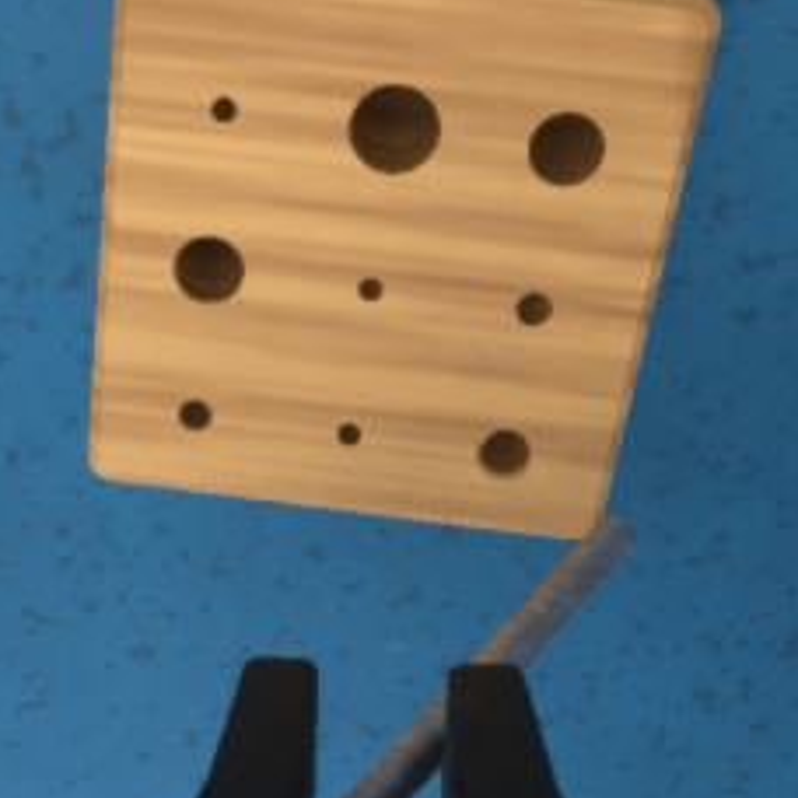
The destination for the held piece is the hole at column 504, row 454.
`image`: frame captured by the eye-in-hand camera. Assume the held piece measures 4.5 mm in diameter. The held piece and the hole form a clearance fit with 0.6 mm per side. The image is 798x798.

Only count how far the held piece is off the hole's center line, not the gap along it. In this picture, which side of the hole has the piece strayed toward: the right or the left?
It has strayed toward the right.
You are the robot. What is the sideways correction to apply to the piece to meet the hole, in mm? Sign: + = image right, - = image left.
-11.4 mm
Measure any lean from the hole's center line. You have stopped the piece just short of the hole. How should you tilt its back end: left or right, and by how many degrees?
Right, 27.0°
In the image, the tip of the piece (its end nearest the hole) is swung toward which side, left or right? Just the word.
right
